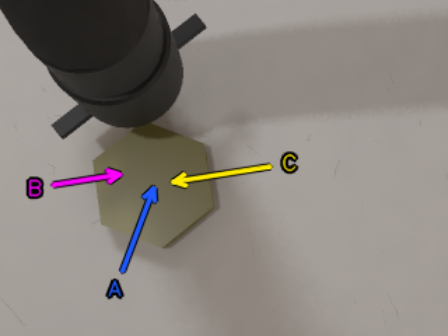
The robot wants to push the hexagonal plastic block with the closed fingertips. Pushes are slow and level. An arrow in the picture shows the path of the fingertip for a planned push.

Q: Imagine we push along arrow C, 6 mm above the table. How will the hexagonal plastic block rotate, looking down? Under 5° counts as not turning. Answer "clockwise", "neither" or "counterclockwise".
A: neither
